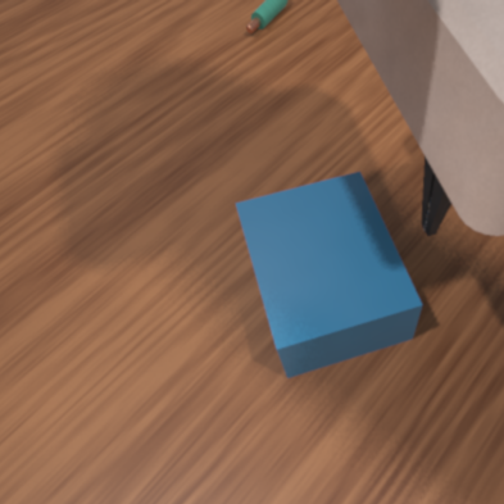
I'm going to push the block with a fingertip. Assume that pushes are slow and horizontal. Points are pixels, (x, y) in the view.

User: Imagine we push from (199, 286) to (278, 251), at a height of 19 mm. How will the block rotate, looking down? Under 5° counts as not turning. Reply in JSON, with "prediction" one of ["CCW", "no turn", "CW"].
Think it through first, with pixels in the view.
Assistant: In the view, it goes mostly right.
The center of mass is at (324, 271).
The push's line passes above the center of mass.
Pushing right, above the center of mass, turns it clockwise.
Answer: {"prediction": "CW"}
